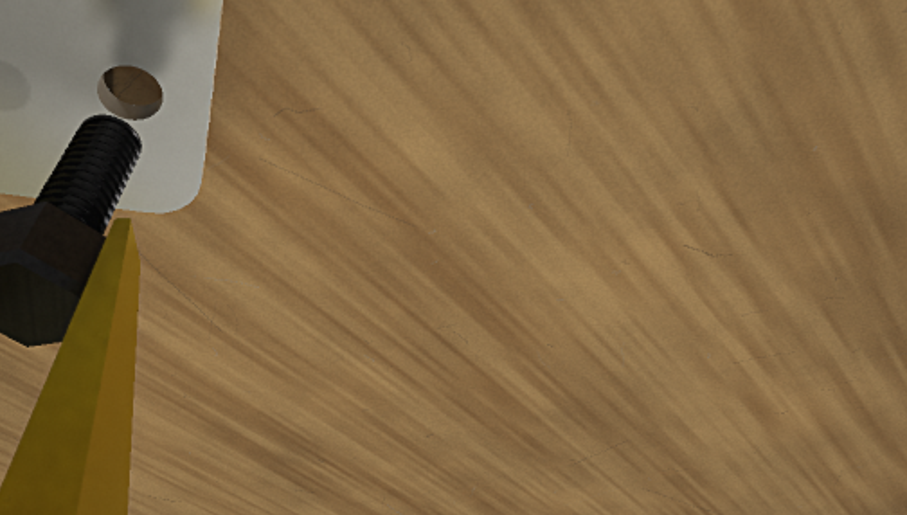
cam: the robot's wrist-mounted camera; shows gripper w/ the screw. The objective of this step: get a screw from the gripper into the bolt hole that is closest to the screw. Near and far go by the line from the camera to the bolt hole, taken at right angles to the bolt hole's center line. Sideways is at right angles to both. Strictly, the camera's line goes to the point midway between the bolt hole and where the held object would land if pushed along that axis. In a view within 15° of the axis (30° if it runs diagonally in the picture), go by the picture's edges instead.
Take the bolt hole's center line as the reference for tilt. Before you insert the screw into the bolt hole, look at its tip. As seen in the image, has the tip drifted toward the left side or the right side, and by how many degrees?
The right side, 5.3 degrees
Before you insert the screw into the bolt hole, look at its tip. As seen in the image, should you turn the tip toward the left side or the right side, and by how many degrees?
The left side, 5.3 degrees
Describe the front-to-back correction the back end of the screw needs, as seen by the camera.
Leaning toward the camera
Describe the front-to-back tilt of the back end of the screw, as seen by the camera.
Leaning away from the camera
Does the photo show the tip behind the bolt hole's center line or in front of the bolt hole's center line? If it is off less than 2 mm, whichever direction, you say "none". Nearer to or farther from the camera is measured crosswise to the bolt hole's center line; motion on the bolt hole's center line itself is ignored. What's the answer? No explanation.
none
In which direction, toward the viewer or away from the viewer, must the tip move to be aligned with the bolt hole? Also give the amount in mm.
Toward, 1 mm
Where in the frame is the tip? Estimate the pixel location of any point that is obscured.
(110,139)
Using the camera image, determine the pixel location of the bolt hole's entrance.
(130,93)
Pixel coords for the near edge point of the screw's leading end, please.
(118,116)
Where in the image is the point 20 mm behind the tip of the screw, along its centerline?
(70,216)
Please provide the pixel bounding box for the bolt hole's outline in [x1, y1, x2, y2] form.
[97, 65, 163, 120]
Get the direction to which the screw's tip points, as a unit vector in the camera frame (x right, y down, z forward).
[0.10, -0.63, 0.77]
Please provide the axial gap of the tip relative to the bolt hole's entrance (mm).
14 mm
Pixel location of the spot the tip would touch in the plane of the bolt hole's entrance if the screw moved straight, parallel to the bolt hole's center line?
(126,95)
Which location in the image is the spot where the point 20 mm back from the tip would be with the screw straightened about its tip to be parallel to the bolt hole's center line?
(83,216)
